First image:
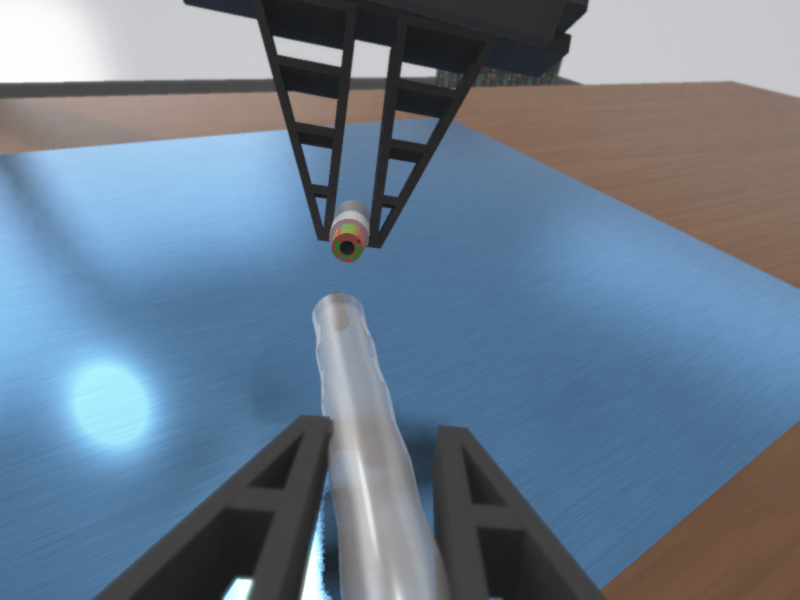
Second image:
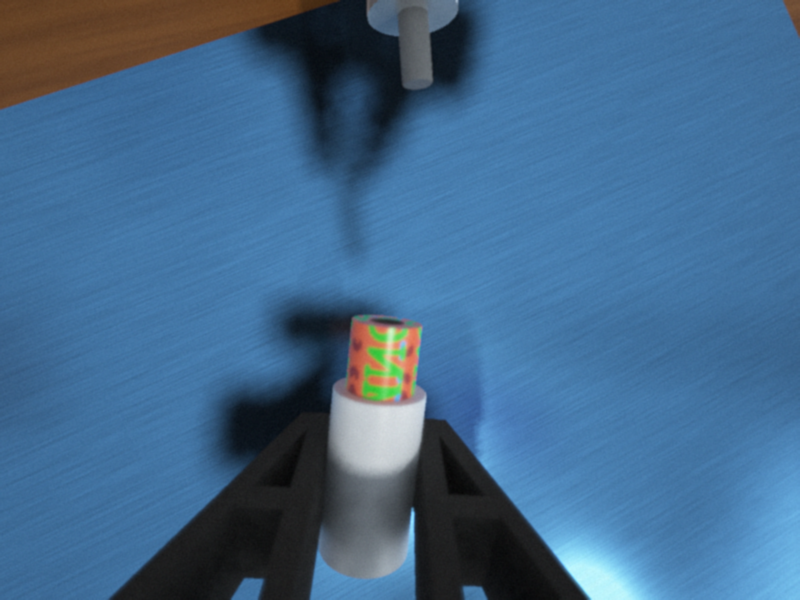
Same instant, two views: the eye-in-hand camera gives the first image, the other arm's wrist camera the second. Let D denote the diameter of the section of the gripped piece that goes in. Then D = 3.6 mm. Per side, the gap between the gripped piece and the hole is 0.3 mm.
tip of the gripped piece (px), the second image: [417, 84]

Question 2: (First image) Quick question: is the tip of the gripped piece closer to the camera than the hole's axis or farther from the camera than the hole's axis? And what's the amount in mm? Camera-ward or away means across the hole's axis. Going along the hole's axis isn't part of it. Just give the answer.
farther, 1 mm

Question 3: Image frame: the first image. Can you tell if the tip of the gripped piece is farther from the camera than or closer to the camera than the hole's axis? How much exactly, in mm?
farther, 1 mm
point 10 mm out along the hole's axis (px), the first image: [344, 261]
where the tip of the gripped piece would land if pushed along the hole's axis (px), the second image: [392, 320]
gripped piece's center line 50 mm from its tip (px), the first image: [374, 489]
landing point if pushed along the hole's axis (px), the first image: [344, 251]
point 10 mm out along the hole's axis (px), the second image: [395, 240]
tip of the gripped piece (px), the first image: [334, 298]
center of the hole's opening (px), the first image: [347, 248]
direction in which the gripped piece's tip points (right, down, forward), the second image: [0.08, 0.99, 0.13]

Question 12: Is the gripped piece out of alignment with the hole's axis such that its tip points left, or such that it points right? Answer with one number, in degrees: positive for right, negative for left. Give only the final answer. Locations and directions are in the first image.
-11
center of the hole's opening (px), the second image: [387, 321]
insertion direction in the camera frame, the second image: [-0.11, 0.99, 0.12]
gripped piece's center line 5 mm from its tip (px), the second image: [414, 39]

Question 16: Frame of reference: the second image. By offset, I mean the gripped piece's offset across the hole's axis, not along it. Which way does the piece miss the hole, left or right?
right

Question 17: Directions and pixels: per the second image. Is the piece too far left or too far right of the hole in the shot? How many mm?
Right, 1 mm

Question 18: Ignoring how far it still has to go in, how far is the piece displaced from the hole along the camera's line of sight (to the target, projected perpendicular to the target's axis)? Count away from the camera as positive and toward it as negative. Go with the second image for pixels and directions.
+1 mm

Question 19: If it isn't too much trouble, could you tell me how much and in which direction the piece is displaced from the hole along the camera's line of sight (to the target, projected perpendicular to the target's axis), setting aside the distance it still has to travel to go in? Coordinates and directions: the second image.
1 mm away from the camera
